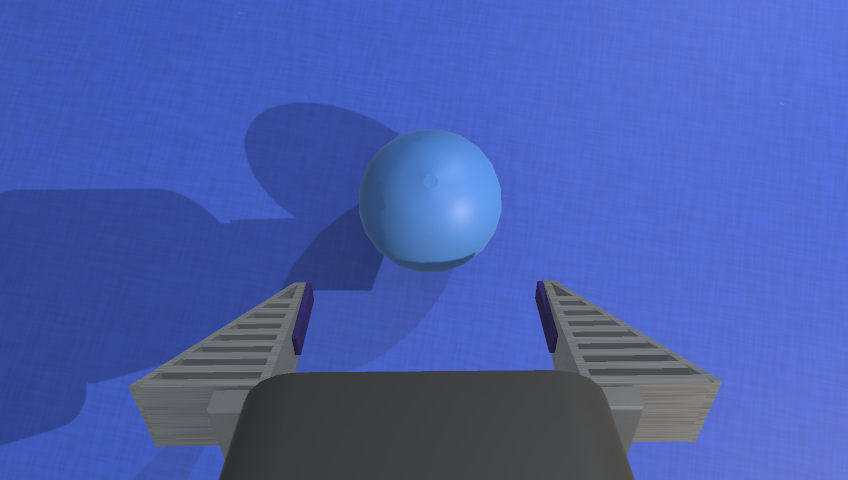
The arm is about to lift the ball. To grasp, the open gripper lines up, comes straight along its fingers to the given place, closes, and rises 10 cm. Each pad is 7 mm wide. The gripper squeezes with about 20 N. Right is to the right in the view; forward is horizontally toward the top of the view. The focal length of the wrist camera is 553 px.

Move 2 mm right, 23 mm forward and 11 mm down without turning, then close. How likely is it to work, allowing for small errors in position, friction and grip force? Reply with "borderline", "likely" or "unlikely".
borderline
